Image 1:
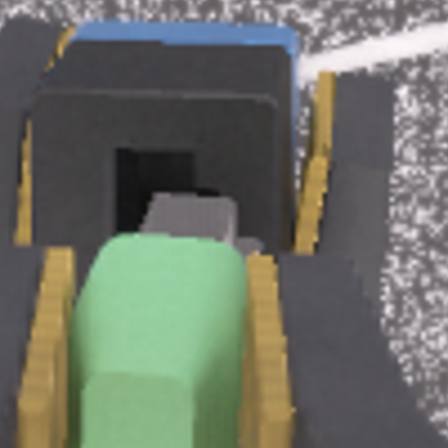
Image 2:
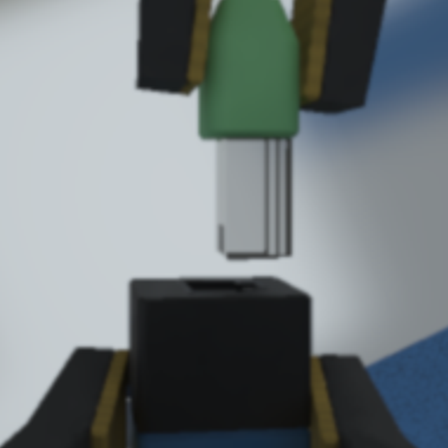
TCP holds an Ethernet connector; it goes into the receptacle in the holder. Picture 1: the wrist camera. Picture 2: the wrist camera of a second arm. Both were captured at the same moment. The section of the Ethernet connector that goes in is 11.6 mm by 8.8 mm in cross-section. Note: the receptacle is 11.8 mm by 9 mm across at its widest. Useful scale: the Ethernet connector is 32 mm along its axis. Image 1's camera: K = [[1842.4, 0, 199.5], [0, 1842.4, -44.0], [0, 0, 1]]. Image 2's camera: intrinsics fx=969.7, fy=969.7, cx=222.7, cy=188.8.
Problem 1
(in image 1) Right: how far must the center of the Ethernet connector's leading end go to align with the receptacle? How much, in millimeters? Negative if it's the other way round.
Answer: -4.4

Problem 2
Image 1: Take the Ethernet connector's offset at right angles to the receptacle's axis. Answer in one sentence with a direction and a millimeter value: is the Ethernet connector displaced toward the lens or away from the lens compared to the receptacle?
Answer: It is displaced 0.9 mm away from the lens.

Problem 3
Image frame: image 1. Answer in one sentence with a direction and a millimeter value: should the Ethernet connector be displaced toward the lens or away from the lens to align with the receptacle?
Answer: It should be displaced 0.9 mm toward the lens.
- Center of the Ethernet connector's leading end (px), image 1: (193, 261)
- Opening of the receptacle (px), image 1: (154, 216)
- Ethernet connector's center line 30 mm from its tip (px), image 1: (141, 430)
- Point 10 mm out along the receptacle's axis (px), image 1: (136, 260)
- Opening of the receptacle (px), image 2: (214, 286)
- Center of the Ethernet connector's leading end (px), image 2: (246, 255)
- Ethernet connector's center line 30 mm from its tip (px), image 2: (246, 20)
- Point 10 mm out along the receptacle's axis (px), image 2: (214, 208)
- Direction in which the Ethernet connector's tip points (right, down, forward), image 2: [0.00, 1.00, 0.02]
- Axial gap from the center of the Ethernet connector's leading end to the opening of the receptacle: 4.1 mm
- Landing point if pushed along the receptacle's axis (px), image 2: (246, 287)
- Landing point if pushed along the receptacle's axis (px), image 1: (199, 243)

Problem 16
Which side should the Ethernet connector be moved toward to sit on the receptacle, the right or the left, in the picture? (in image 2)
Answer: left

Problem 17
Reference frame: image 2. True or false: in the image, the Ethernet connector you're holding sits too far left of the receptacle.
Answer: False
